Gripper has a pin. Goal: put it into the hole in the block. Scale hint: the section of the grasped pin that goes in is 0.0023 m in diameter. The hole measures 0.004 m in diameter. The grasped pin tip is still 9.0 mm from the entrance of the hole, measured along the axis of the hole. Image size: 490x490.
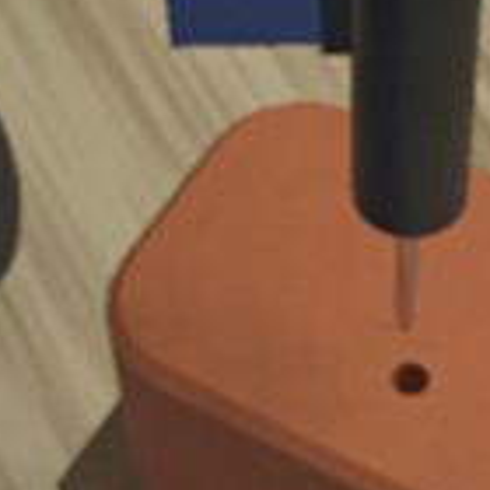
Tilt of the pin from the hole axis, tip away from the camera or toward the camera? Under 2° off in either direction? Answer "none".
none
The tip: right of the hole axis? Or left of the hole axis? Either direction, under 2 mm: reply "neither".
neither
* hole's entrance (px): x=410, y=379
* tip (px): x=405, y=331
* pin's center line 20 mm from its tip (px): x=409, y=209
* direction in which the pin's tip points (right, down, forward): [-0.02, 0.59, 0.81]
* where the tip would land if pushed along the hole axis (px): x=404, y=380
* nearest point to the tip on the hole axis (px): x=411, y=330
